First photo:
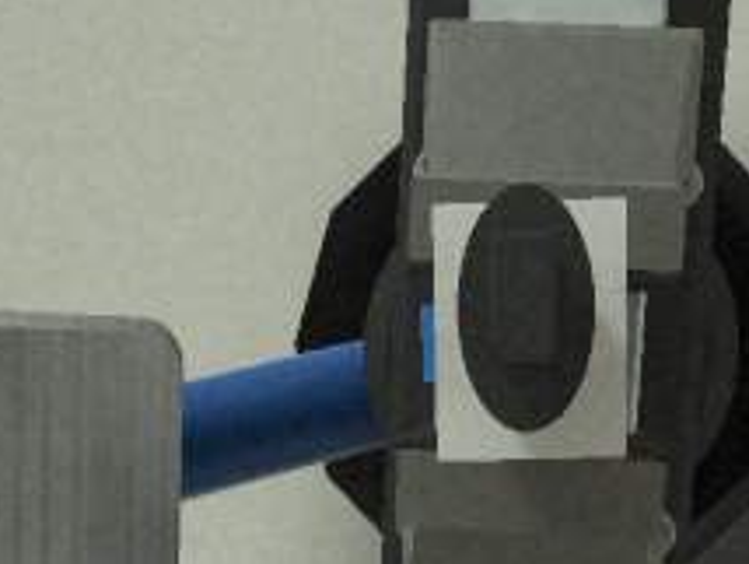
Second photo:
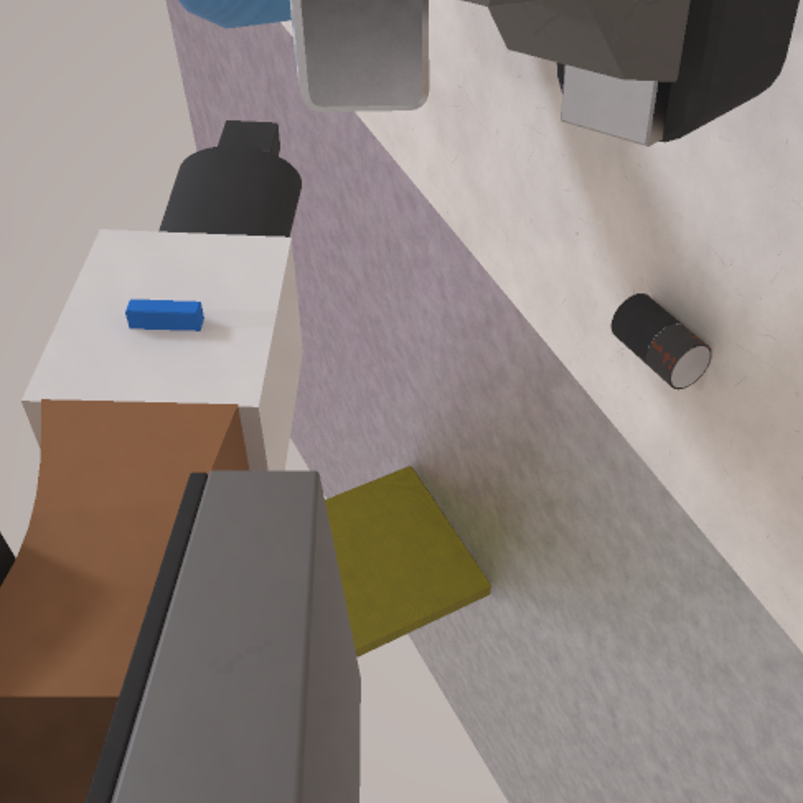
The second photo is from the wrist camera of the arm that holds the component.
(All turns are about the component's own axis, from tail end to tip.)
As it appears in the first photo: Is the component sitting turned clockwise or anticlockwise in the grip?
anticlockwise
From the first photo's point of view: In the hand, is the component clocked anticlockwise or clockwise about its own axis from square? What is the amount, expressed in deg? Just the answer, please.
anticlockwise, 4.3°
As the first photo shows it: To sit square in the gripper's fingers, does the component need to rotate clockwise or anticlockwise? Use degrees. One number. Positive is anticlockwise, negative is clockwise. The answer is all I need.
-4.3
